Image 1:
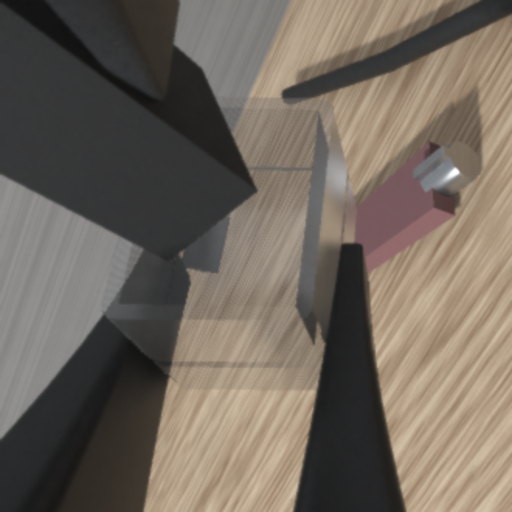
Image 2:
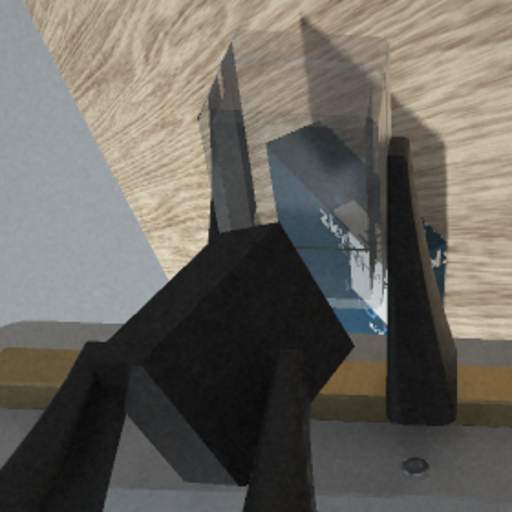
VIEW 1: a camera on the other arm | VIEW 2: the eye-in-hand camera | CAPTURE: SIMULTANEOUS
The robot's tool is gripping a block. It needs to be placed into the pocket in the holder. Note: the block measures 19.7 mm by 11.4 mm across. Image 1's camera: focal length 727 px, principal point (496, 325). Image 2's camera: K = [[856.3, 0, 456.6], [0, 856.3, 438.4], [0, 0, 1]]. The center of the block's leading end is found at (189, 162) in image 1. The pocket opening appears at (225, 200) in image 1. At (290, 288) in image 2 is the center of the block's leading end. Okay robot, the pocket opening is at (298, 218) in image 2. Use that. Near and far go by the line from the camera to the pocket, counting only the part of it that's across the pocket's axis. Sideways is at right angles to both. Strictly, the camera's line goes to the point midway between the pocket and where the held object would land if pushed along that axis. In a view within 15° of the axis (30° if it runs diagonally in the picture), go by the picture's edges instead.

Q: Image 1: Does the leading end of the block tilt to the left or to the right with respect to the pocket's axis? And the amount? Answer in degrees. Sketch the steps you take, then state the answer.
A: Leading end at (189, 162)
10 mm back along its center line: (108, 105)
If it were straight, that would be at (152, 94)
The difference has a component of 45.4 px to the left
At about 11.65 px/mm, that's 45.4 / 11.65 = 3.9 mm
Its tail end leans asin(3.9 / 10) = 23° that way, so its leading end points to the right
So: right, 23°
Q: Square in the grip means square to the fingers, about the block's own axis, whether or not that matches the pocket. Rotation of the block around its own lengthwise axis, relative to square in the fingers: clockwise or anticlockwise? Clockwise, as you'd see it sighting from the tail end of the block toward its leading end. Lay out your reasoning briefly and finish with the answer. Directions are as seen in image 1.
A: Across its leading end, its midline runs from (152, 192) to (227, 132)
Square in the fingers, that would run from (151, 173) to (230, 151)
So it's rolled about 29° anticlockwise
So: anticlockwise
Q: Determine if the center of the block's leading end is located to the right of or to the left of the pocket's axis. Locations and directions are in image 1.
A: left
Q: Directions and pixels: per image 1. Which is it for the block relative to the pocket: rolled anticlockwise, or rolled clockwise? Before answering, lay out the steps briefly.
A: Across its leading end, its midline runs from (152, 192) to (227, 132)
Matched to the pocket, that would run from (151, 173) to (230, 151)
So it's rolled about 28° anticlockwise
So: anticlockwise
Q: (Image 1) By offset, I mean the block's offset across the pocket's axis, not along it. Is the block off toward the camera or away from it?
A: toward
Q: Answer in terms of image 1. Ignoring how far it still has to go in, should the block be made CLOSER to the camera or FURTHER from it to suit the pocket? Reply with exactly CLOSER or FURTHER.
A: FURTHER
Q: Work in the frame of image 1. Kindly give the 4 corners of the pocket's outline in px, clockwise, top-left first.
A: (163, 106), (318, 110), (295, 306), (118, 303)
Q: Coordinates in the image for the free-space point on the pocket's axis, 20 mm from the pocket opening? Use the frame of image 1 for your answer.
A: (163, 78)
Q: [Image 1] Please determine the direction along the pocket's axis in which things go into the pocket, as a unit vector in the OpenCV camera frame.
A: [-0.05, 0.41, 0.91]
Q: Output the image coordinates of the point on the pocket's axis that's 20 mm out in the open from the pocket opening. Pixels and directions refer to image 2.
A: (277, 311)
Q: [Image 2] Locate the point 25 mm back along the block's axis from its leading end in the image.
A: (174, 417)
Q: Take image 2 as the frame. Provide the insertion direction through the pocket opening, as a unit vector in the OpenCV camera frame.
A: [0.01, -0.75, 0.67]
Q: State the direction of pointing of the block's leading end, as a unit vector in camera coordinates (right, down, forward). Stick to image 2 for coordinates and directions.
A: [0.43, -0.70, 0.57]
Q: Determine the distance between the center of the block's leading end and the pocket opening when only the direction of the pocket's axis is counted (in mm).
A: 11.4 mm
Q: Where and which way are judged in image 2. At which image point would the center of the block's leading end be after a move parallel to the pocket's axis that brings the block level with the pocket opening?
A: (301, 237)
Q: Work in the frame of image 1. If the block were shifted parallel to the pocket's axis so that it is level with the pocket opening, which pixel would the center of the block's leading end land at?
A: (222, 222)
